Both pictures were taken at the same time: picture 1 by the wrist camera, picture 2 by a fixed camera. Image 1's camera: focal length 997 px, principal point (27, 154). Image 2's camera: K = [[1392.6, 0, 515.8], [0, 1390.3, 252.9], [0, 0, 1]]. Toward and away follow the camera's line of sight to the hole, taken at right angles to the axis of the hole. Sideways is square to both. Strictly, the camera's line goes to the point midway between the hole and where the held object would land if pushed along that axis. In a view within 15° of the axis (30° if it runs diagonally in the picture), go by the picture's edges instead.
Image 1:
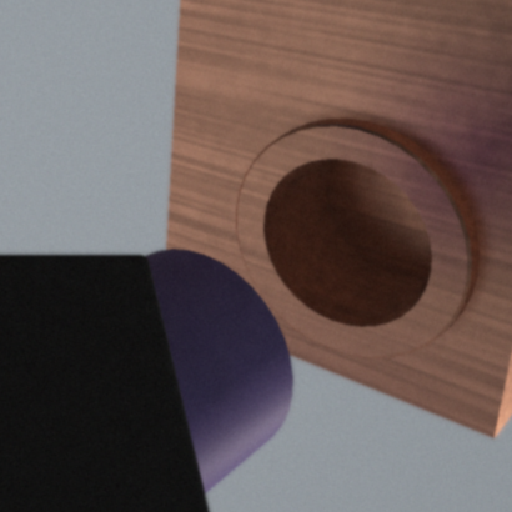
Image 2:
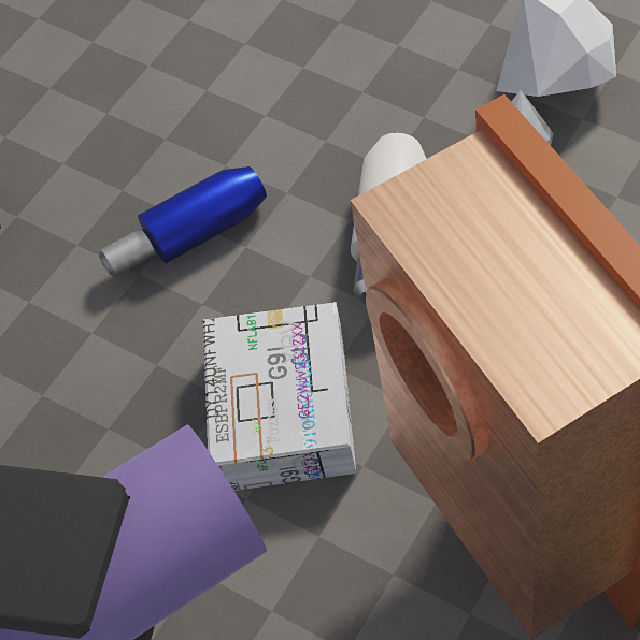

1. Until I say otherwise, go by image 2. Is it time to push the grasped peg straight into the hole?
Yes. It's lined up and straight, so guide it straight in.
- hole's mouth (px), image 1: (342, 243)
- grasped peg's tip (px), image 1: (196, 351)
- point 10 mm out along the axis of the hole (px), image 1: (308, 269)
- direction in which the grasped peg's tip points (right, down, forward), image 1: [0.69, -0.24, 0.68]
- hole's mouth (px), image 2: (417, 375)
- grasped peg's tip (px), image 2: (227, 488)
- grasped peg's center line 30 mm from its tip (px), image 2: (60, 594)
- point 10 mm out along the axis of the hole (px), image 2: (367, 404)
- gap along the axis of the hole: 36.8 mm
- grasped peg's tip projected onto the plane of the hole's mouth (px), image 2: (417, 374)
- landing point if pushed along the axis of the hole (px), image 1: (342, 243)
